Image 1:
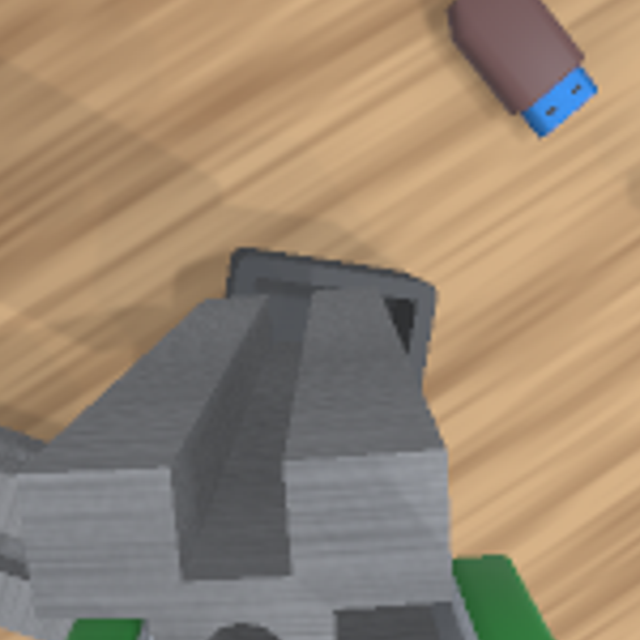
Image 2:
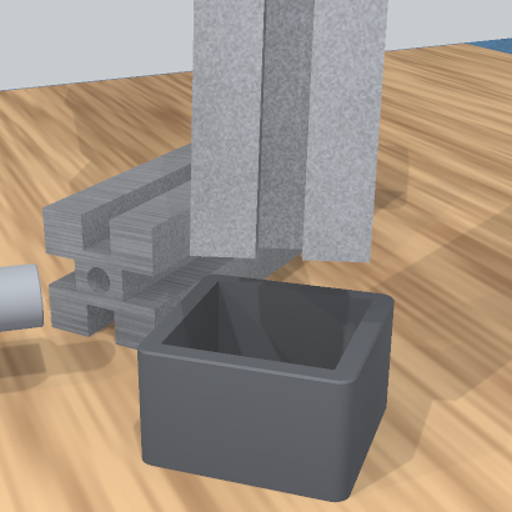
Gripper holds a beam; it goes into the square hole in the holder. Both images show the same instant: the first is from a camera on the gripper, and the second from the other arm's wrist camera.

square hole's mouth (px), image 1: (324, 369)
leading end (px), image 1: (297, 378)
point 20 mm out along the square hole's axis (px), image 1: (339, 390)
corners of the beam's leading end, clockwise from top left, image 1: (204, 299), (377, 286), (388, 455), (219, 466)
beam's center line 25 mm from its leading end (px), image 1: (291, 408)
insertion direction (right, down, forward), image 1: [-0.07, -0.11, 0.99]
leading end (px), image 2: (281, 240)
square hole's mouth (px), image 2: (270, 320)
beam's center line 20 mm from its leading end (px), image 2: (286, 129)
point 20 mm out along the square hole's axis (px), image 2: (272, 216)
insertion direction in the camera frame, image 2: [0.05, 0.91, 0.42]
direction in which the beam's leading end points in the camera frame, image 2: [0.00, 0.96, 0.29]
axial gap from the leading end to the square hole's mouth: 13.3 mm
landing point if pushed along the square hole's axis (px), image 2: (280, 307)
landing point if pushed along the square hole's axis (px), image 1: (289, 365)
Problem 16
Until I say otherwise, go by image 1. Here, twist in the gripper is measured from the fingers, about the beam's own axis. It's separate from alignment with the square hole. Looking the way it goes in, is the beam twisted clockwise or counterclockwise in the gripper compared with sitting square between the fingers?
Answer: It's twisted counterclockwise in the gripper.
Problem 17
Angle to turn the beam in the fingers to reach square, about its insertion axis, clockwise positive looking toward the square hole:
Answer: +2°
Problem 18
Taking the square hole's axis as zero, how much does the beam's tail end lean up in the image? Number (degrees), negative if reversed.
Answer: 0
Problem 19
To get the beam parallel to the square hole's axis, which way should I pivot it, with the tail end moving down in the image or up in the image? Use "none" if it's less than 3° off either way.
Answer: none
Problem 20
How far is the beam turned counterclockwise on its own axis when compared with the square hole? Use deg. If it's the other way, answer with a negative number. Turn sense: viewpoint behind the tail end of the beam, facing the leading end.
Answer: +14
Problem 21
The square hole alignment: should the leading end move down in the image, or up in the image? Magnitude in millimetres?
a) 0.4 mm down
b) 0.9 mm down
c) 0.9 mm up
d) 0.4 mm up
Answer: b
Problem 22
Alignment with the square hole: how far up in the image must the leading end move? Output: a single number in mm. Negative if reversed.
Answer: -0.9
